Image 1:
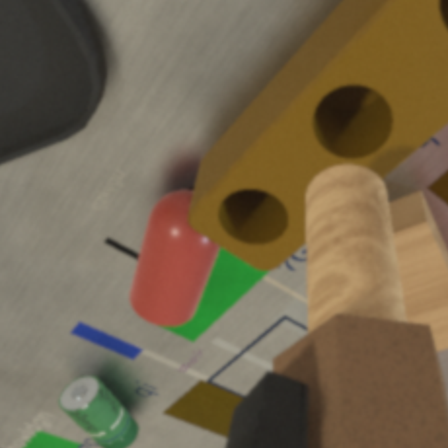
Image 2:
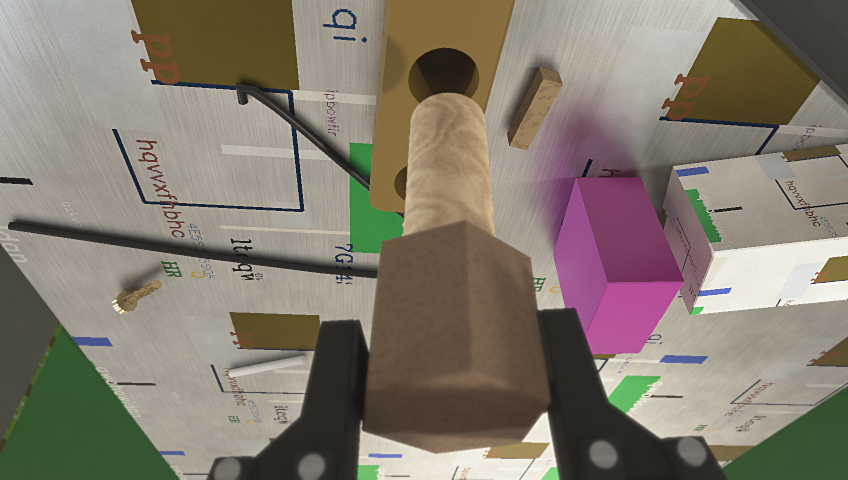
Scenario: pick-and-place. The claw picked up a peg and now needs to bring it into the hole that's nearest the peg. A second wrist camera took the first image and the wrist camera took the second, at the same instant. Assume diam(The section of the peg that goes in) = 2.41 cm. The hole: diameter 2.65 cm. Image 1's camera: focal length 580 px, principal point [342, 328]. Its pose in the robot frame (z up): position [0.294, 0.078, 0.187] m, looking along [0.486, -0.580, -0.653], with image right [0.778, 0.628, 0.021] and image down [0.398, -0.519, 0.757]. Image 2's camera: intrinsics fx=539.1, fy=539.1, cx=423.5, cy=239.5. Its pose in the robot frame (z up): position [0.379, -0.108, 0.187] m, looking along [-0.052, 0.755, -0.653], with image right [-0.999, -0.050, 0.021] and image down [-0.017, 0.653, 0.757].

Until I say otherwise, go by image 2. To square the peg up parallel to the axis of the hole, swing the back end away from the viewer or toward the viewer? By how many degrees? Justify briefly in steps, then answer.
Tip at [447, 125]
50 mm back along its center line: [449, 242]
If it were straight, that would be at [457, 243]
The difference has a component of 1.5 px toward the viewer
At about 2.48 px/mm, that's 1.5 / 2.48 = 0.6 mm
Its back end leans asin(0.6 / 50) = 1° that way, so its tip points away from the viewer
=> 1° away
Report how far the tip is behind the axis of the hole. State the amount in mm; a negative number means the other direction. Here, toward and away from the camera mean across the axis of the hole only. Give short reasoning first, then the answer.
Image 2: tip at [447, 125], hole at [443, 80]
Image 1: tip at [346, 199], hole at [352, 123]
Let g be the gap along the axis, d the offset away from image 2's camera, and s the offset to the right in image 2
s ≈ 0.2 mm
In image 2 it looks 13.8 mm out along the axis: 0.54 g + 0.84 d = 13.8
In image 1 it looks 20.9 mm out along the axis: 0.5 g - 0.72 d - 0.49 s = 20.9
Solving: g = 34.1 mm, d = -5.5 mm
=> -5.5
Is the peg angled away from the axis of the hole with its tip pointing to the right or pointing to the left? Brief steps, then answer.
Tip at [447, 125]
50 mm back along its center line: [449, 242]
If it were straight, that would be at [457, 243]
The difference has a component of 8.2 px to the left
At about 3.83 px/mm, that's 8.2 / 3.83 = 2.1 mm
Its back end leans asin(2.1 / 50) = 2° that way, so its tip points to the right
=> Right
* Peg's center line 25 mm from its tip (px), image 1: [351, 258]
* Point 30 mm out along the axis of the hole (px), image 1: [356, 177]
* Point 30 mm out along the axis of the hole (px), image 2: [447, 131]
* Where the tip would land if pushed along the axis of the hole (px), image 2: [443, 67]
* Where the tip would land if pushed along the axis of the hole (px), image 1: [343, 136]
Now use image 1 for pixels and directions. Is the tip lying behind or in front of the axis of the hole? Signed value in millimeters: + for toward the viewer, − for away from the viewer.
-4.6
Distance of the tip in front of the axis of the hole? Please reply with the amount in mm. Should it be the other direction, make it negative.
-4.6
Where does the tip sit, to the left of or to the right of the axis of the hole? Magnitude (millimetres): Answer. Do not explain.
3.2 mm left
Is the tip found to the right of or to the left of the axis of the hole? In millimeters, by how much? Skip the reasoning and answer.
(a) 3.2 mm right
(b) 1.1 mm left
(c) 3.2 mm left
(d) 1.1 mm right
c
